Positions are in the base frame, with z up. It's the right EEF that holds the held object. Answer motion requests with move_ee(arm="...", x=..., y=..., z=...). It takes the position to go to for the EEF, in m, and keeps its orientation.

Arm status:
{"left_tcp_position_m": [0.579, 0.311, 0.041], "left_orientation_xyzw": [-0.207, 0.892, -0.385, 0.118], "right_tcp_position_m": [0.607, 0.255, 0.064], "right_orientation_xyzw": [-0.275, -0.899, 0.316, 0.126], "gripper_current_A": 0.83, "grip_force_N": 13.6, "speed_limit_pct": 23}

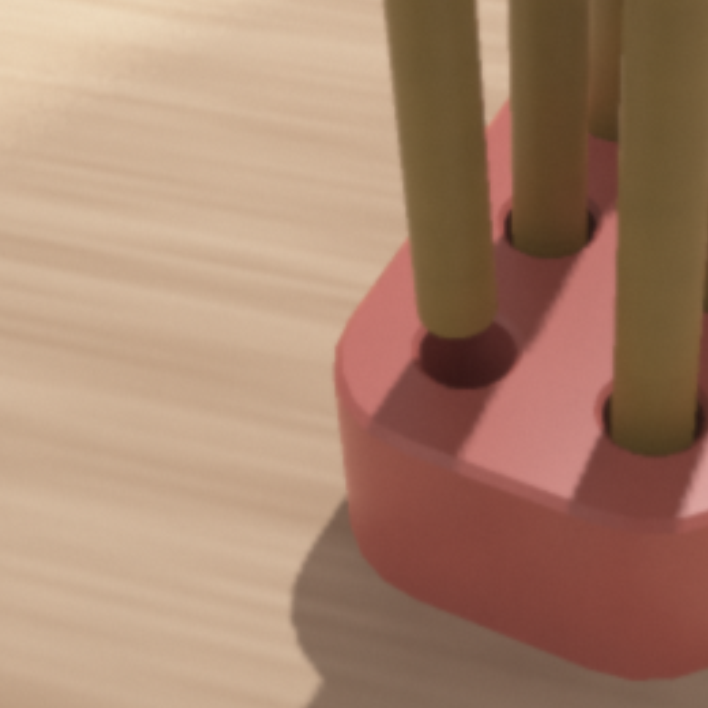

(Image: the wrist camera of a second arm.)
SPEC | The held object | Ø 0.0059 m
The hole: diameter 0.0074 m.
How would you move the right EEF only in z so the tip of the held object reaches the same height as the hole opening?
move_ee(arm="right", x=0.607, y=0.255, z=0.060)
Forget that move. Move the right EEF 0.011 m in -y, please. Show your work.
Now at [0.607, 0.255, 0.064]
Move by [0.000, -0.011, 0.000]
x: 0.607 + 0.000 = 0.607
y: 0.255 - 0.011 = 0.244
z: 0.064 + 0.000 = 0.064
Answer: move_ee(arm="right", x=0.607, y=0.244, z=0.064)
